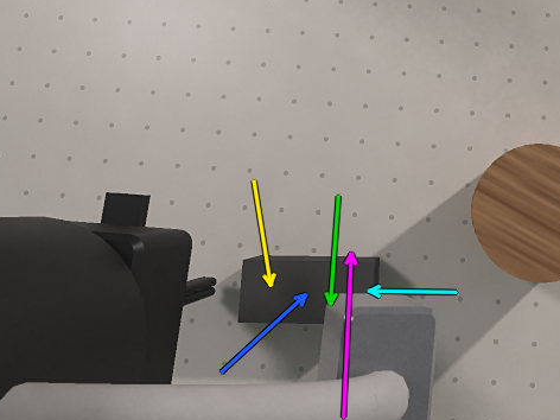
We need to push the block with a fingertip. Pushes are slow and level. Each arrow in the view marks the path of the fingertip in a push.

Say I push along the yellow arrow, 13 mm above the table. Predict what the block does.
It slides, and turns counterclockwise by about 25° (seen from above).
